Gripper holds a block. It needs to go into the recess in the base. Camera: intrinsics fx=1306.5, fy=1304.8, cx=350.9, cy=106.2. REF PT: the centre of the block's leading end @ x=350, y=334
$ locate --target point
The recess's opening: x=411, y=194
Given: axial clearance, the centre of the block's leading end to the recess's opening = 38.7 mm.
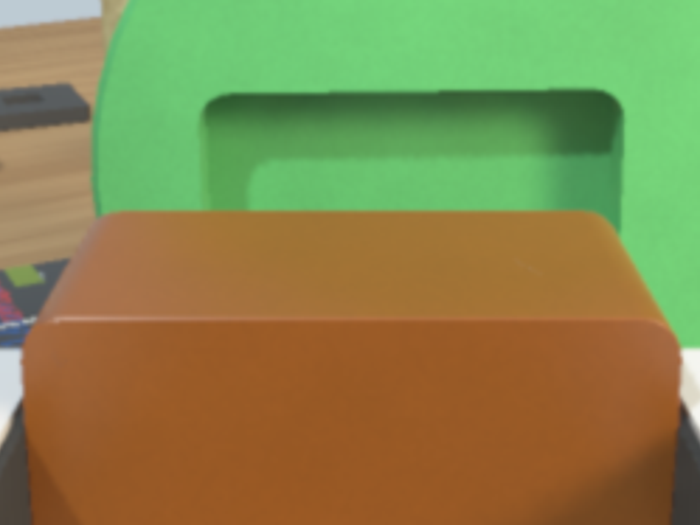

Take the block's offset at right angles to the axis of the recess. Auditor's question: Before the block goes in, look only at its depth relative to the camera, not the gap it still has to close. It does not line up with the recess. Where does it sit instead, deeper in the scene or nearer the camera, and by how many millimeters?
Deeper in the scene, 2.5 mm
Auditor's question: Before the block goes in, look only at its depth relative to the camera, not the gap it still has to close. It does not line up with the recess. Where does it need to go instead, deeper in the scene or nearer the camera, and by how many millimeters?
Nearer the camera, 2.5 mm
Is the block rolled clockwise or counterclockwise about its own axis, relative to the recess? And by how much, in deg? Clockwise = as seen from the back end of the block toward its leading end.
1 degree clockwise
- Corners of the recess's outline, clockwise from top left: x=196, y=93, x=626, y=88, x=618, y=291, x=205, y=296
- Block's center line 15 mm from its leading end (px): x=351, y=400
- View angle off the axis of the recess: 18 degrees
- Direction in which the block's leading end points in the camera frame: [0.00, -0.25, 0.97]
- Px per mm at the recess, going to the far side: 7.1
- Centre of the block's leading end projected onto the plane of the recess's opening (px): x=351, y=216
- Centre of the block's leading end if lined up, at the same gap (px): x=428, y=307
